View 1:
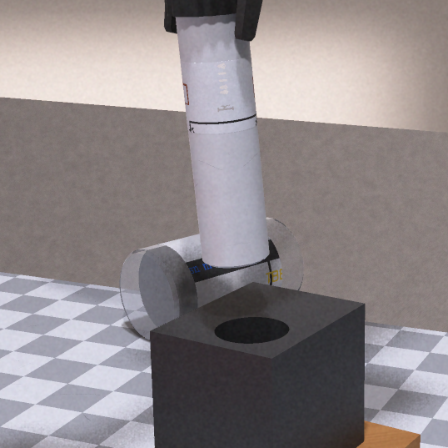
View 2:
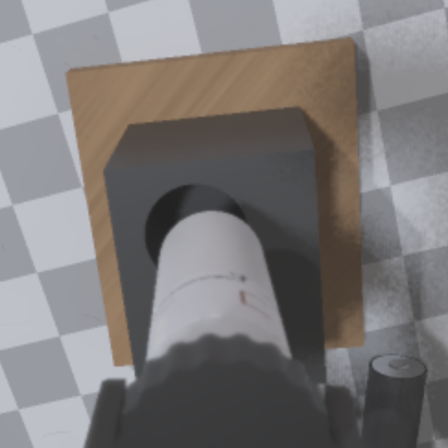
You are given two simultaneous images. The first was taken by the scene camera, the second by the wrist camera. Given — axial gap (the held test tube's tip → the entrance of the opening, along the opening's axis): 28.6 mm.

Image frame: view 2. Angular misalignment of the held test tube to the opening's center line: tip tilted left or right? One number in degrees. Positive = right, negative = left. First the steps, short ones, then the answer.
Tip at (211, 261)
50 mm back along its center line: (216, 332)
If it were straight, that would be at (204, 347)
The difference has a component of 10.1 px right
At about 5.15 px/mm, that's 10.1 / 5.15 = 2.0 mm
Its rear end leans asin(2.0 / 50) = 2° that way, so its tip points left
Final answer: -2
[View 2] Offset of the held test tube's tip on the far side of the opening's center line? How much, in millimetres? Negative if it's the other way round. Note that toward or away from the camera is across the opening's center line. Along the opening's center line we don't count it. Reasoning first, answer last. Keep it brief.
View 2: tip at (211, 261), opening at (196, 235)
View 1: tip at (236, 258), opening at (251, 329)
Let g be the gap along the axis, d the offset away from view 2's camera, and s the offset to the right in view 2
s ≈ 4.6 mm
In view 2 it looks 5.7 mm out along the axis: 0.31 g + 0.95 d - 0.03 s = 5.7
In view 1 it looks 27.2 mm out along the axis: 0.94 g + 0.24 d + 0.26 s = 27.2
Solving: g = 28.5 mm, d = -3.1 mm
Final answer: -3.1
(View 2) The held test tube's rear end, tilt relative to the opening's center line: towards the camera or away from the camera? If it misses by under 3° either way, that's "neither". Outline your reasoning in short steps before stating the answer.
Tip at (211, 261)
50 mm back along its center line: (216, 332)
If it were straight, that would be at (204, 347)
The difference has a component of 15.4 px towards the camera
At about 4.73 px/mm, that's 15.4 / 4.73 = 3.3 mm
Its rear end leans asin(3.3 / 50) = 4° that way, so its tip points away from the camera
Final answer: Towards
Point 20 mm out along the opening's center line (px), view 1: (250, 280)
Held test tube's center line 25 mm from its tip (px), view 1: (229, 194)
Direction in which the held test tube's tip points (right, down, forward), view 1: [0.06, 0.96, 0.27]
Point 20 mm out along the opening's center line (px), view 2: (193, 260)
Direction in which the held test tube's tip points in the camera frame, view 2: [0.00, -0.39, 0.92]
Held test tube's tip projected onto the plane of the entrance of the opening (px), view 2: (214, 226)
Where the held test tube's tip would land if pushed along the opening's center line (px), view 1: (237, 329)
